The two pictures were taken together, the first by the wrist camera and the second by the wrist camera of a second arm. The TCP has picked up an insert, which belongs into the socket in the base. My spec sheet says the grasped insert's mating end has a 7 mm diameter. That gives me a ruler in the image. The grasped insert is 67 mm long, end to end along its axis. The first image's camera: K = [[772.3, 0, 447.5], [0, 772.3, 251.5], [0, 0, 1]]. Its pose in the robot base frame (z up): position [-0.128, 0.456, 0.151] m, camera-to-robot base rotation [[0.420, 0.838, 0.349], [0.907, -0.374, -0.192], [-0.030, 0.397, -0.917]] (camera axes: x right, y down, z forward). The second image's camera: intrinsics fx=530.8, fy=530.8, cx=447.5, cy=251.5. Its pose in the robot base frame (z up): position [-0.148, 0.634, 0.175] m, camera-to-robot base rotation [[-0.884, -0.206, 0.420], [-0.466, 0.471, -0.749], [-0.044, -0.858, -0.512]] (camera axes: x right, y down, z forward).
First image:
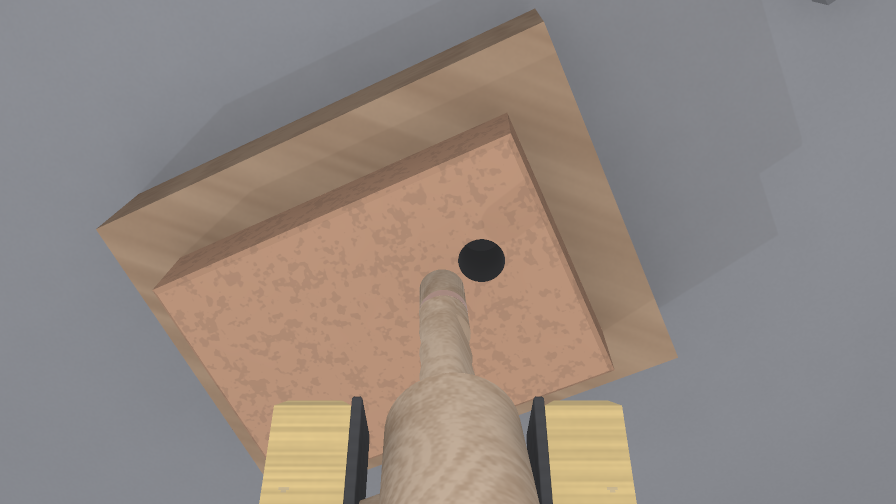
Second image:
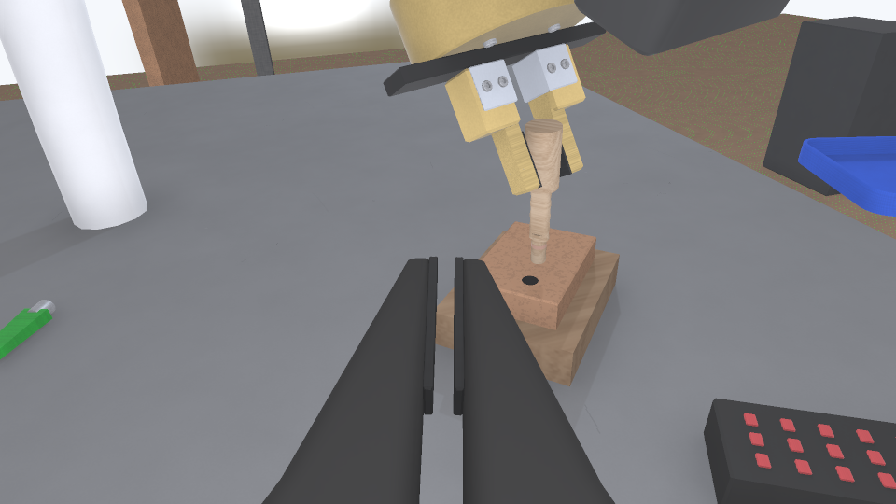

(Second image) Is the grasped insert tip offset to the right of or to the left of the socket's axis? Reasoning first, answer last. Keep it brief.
Tip at [538, 260], socket at [530, 280]
Gap along the axis ≈ 8.0 mm
Pushed straight in, it lands at [537, 274]
Its miss has a component of 7.0 px right
Scale that way ≈ 2.14 px/mm
Offset = 7.0 / 2.14 = 3.3 mm
So: right

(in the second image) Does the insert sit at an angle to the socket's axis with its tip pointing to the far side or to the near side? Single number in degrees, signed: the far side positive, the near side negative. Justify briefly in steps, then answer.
Tip at [538, 260]
50 mm back along its center line: [542, 163]
If it were straight, that would be at [543, 159]
The difference has a component of 3.9 px to the near side
At about 0.88 px/mm, that's 3.9 / 0.88 = 4.4 mm
Its rear end leans asin(4.4 / 50) = 5° that way, so its tip points to the far side
So: +5

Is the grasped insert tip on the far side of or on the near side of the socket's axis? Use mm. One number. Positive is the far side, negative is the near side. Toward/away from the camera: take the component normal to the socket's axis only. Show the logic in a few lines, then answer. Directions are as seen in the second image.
The second image: tip at [538, 260], socket at [530, 280]
The first image: tip at [441, 289], socket at [481, 260]
Let g be the gap along the axis, d the offset away from the second image's camera, and s the offset to the right in the second image
s ≈ 3.3 mm
In the second image it looks 9.7 mm out along the axis: 0.83 g + 0.56 d = 9.7
In the first image it looks -6.3 mm across the axis (right is positive): -0.75 d - 0.66 s = -6.3
Solving: g = 8.0 mm, d = 5.5 mm
So: +5.5
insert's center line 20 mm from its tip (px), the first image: [446, 348]
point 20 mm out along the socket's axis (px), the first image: [482, 318]
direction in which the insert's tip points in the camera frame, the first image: [-0.04, -0.35, 0.94]
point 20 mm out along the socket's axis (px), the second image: [531, 243]
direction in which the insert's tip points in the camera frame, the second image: [0.06, 0.81, 0.58]
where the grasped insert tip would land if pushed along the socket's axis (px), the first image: [443, 267]
